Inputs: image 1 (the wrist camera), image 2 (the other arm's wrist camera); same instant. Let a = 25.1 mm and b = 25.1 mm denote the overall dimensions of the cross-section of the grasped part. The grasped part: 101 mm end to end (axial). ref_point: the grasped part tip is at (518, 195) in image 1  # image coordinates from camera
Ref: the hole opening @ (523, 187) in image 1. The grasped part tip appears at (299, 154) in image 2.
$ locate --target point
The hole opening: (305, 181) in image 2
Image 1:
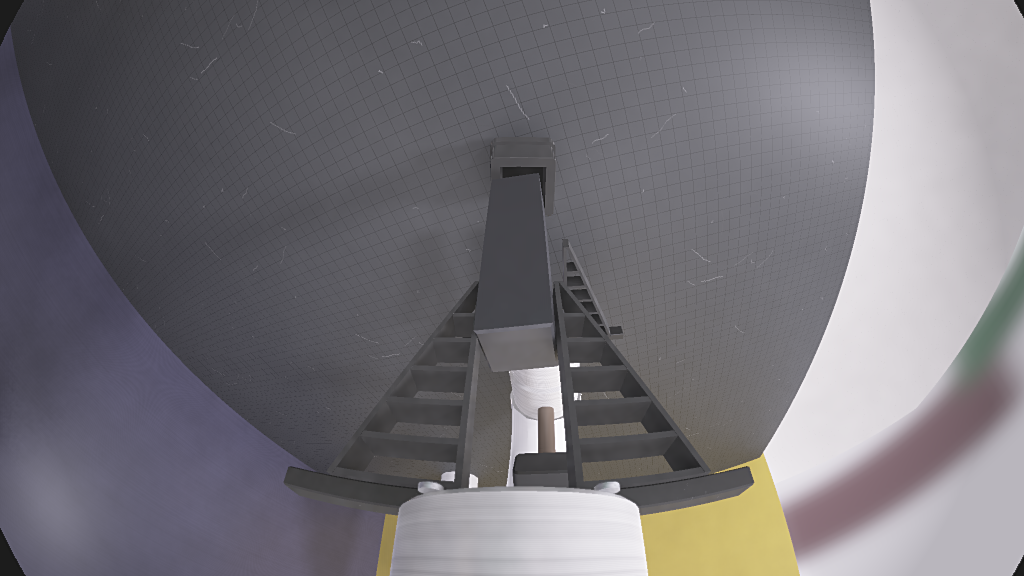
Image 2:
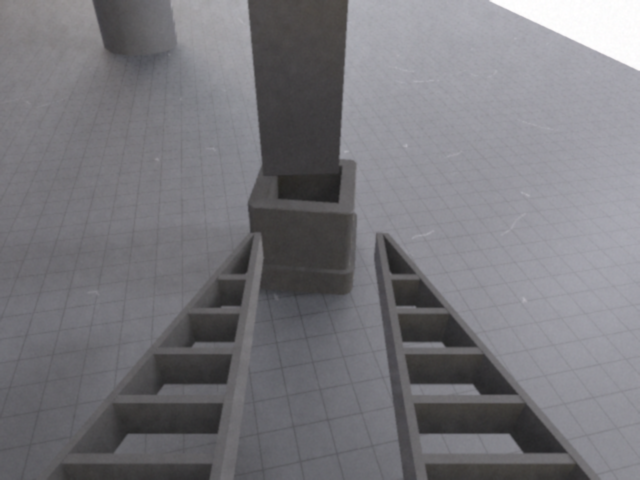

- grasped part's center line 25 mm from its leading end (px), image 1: (519, 221)
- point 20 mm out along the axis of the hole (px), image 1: (523, 202)
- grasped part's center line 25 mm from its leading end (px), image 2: (298, 88)
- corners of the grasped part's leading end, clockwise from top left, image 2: (266, 137), (329, 135), (335, 173), (265, 176)
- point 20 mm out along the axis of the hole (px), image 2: (306, 130)
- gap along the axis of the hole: 11 mm
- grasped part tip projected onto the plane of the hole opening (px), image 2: (299, 180)
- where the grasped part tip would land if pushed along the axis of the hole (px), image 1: (518, 187)
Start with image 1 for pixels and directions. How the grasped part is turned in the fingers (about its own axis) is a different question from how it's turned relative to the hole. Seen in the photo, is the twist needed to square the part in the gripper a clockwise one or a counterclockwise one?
It's a clockwise twist.
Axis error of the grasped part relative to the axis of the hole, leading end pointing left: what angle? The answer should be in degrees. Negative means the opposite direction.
0
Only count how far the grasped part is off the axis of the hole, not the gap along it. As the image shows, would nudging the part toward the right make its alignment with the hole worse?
No
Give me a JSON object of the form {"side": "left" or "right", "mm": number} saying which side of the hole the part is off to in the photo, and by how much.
{"side": "left", "mm": 2}
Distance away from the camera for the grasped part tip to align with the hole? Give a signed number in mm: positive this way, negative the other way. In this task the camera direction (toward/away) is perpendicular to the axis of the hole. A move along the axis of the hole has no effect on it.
0
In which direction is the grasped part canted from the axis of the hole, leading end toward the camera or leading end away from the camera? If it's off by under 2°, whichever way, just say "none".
toward
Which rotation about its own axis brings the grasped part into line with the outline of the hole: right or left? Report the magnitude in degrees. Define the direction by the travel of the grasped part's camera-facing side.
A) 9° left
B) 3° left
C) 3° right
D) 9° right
D
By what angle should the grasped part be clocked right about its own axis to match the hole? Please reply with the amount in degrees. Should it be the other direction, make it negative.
9
